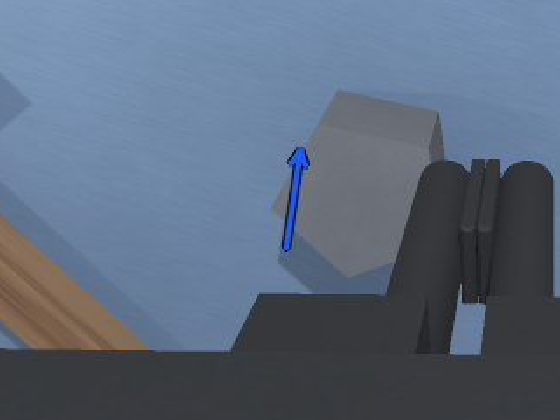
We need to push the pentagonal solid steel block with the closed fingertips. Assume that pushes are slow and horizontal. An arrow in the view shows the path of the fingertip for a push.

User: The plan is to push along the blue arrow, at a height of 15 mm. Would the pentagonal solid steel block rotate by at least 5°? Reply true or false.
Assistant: true
